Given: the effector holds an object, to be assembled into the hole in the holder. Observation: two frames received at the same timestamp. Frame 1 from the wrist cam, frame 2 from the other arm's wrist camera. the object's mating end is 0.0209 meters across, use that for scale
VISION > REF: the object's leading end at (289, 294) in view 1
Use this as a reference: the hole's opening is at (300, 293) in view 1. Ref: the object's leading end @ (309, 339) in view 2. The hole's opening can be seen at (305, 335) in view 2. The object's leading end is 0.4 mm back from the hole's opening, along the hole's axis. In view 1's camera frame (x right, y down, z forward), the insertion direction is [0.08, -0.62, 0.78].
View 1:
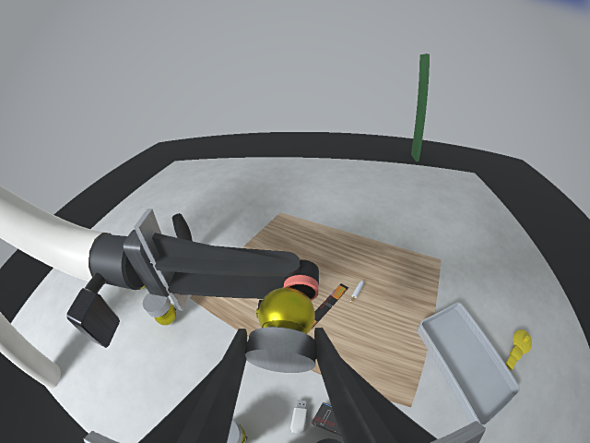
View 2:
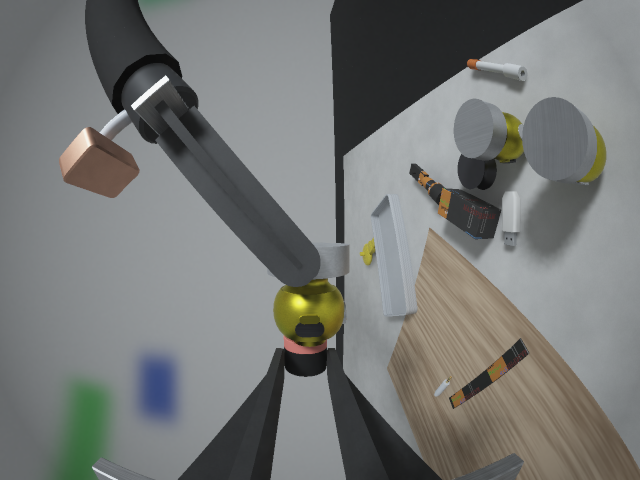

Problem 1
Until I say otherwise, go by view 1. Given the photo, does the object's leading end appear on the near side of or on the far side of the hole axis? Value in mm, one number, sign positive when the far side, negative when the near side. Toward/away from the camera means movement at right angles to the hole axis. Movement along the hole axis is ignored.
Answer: 2.8
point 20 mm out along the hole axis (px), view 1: (299, 314)
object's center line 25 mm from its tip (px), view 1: (285, 320)
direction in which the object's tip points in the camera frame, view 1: [0.10, -0.60, 0.80]
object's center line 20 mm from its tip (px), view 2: (309, 309)
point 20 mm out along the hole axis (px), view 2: (305, 306)
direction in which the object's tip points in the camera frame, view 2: [0.01, 1.00, 0.04]
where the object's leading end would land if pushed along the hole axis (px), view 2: (309, 340)
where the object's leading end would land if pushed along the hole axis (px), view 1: (289, 293)
